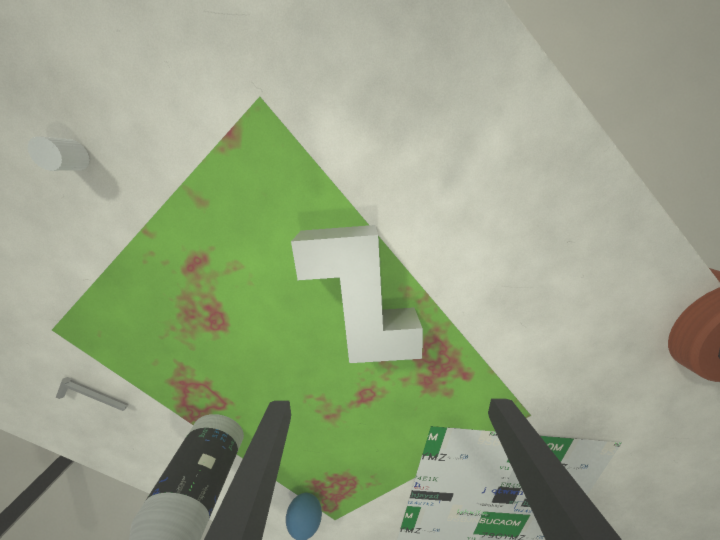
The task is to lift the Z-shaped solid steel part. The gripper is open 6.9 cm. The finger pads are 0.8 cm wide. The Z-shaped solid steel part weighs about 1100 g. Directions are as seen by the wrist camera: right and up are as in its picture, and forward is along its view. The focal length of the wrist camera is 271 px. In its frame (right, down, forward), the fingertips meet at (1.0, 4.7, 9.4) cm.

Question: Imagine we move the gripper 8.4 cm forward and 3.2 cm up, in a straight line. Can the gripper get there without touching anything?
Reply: Yes.

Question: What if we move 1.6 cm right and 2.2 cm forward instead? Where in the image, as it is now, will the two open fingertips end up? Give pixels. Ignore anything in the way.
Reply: (340, 381) and (501, 379)

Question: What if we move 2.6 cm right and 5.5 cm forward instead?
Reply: (363, 356) and (488, 355)

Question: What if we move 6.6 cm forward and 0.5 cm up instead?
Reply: (319, 343) and (436, 342)
